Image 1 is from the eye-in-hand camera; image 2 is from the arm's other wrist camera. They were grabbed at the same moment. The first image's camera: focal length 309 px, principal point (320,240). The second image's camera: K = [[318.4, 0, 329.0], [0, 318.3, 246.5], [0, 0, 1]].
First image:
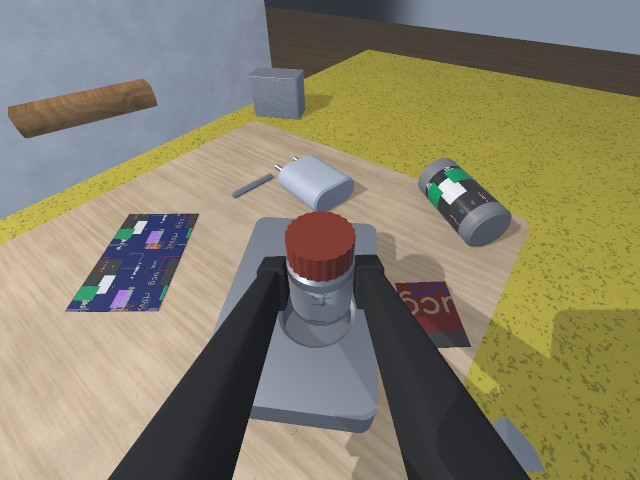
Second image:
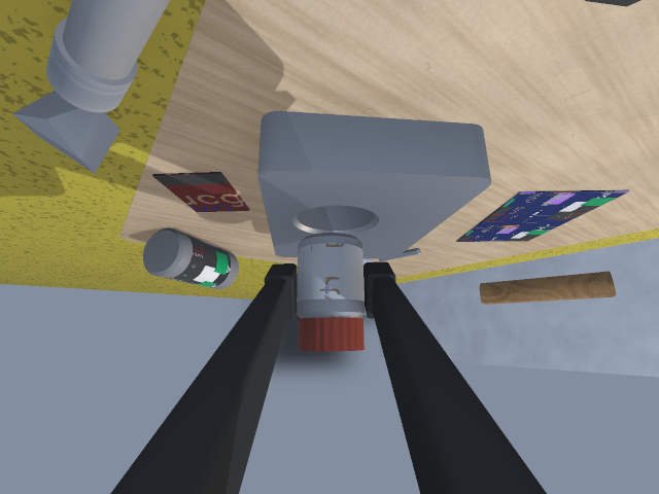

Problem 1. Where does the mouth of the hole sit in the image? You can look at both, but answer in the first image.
(316,311)

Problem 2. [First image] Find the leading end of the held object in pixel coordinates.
(321,301)

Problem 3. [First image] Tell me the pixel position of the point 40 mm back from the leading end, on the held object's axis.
(320,243)

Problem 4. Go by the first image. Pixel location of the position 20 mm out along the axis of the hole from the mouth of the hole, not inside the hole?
(315,287)

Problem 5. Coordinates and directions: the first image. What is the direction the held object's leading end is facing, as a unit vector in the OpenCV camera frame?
[0.01, 0.70, 0.71]

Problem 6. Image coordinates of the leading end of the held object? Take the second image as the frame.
(330,241)

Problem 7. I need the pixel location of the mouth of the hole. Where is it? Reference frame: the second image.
(335,222)

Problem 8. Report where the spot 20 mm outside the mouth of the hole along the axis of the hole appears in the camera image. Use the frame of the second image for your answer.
(336,266)

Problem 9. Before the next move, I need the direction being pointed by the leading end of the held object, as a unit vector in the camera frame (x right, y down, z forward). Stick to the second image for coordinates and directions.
[-0.01, -0.96, 0.27]

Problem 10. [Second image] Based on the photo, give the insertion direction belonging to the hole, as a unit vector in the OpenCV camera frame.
[-0.01, -0.96, 0.27]

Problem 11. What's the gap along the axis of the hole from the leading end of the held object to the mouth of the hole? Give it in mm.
8.7 mm

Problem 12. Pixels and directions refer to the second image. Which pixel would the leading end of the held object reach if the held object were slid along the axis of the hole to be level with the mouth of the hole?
(330,222)

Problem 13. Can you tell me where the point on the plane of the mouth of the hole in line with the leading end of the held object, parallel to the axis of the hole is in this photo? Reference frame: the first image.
(321,311)
